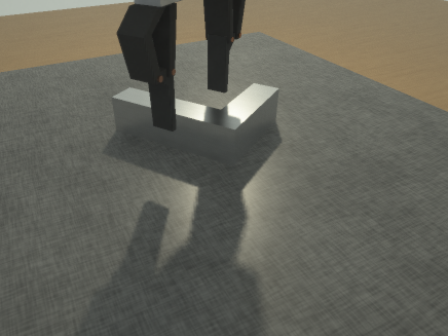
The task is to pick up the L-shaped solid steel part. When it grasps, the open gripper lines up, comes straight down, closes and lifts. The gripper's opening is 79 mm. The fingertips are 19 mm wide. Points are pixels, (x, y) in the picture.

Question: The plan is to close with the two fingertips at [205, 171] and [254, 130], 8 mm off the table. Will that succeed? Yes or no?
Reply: No
